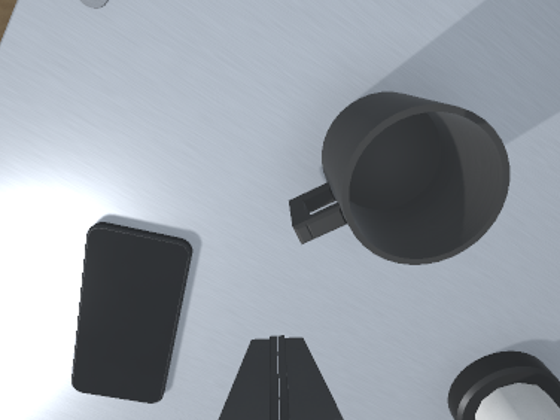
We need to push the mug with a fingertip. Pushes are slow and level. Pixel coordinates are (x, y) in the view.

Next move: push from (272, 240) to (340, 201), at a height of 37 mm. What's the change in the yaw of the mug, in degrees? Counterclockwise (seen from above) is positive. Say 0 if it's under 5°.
0

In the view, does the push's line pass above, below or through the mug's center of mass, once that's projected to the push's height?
Through it

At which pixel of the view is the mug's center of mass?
(388, 170)

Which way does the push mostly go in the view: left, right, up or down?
right
